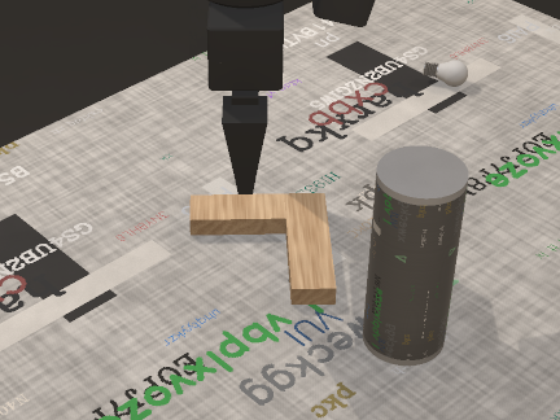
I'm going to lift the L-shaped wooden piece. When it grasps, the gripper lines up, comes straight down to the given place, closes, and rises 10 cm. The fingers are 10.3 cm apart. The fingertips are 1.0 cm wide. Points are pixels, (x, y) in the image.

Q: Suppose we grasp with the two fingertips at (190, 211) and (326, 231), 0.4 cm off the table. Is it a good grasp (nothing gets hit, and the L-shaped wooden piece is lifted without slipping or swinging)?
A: No
